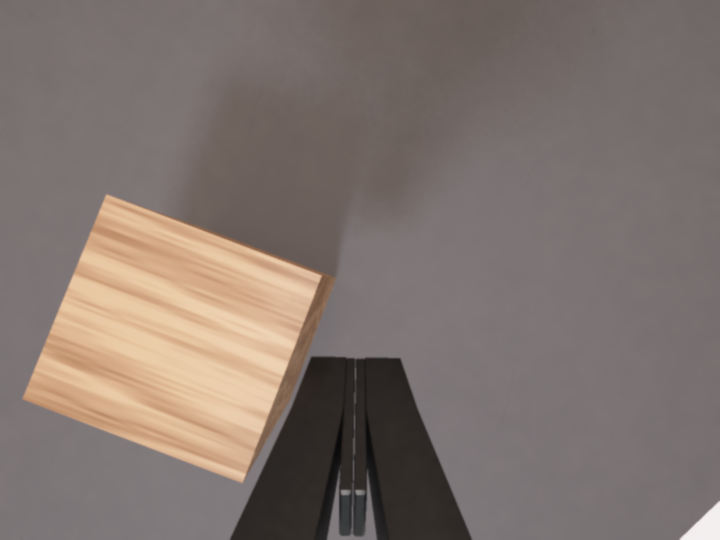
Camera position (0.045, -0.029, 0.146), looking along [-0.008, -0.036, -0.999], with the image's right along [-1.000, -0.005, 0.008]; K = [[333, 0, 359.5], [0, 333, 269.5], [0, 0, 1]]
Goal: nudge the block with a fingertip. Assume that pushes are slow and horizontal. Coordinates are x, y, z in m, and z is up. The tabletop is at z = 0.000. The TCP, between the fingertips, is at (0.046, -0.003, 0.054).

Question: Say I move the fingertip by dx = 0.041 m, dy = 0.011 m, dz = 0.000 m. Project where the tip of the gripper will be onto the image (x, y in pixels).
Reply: (203, 418)

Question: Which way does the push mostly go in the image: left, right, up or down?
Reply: left

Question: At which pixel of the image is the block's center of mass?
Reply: (220, 322)

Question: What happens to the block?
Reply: It slides, and turns clockwise by about 35° (seen from above).

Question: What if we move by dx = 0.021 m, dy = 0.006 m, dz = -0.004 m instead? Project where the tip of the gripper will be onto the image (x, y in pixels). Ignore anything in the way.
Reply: (281, 391)

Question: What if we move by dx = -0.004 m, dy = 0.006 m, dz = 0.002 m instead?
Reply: (368, 399)

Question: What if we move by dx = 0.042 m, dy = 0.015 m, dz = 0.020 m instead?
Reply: (157, 474)

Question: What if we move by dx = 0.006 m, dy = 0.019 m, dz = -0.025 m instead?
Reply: (337, 409)

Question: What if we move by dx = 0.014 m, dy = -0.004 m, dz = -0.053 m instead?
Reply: (323, 332)

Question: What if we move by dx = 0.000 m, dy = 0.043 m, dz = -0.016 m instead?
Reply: (354, 500)

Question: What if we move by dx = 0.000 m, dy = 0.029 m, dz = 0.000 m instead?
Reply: (354, 482)
